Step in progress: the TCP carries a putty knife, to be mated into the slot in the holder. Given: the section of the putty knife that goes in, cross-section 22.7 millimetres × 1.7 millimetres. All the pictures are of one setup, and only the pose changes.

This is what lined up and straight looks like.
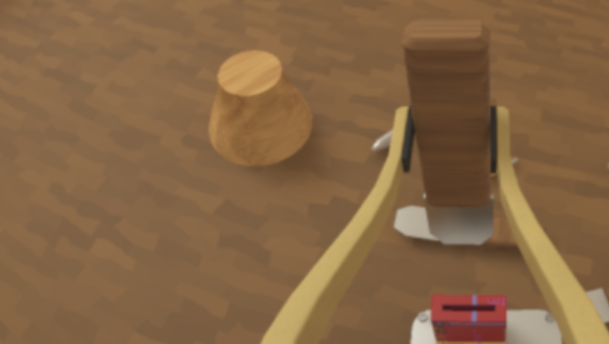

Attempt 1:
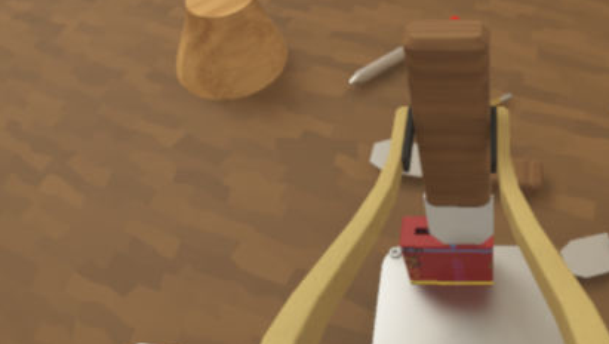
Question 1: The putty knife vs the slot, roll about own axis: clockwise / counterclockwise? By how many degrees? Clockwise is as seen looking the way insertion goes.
0 degrees
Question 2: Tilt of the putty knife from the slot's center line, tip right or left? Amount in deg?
0 degrees
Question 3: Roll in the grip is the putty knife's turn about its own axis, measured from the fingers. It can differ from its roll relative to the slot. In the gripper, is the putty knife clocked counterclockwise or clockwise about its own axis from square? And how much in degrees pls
0 degrees
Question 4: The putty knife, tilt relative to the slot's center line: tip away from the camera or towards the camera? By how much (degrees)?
0 degrees
